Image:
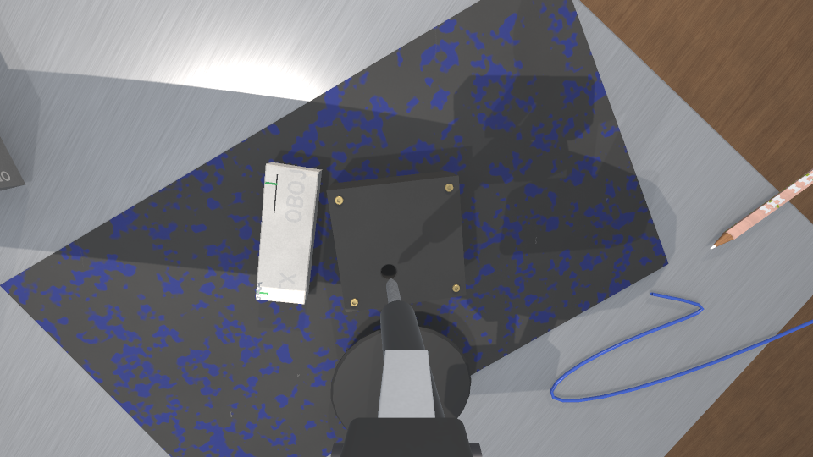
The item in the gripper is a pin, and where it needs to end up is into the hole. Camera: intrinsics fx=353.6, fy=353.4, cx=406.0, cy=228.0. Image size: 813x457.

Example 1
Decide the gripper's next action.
It's lined up and straight, so push it straight in.
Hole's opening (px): [388, 272]
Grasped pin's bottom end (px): [390, 279]
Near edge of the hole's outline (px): [387, 265]
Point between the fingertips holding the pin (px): [406, 400]
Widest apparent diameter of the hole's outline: 16 px
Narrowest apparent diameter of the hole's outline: 14 px
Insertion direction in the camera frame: [-0.11, -0.24, 0.97]
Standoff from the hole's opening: 11 mm
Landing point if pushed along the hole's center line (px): [389, 271]
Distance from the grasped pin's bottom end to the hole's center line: 1 mm
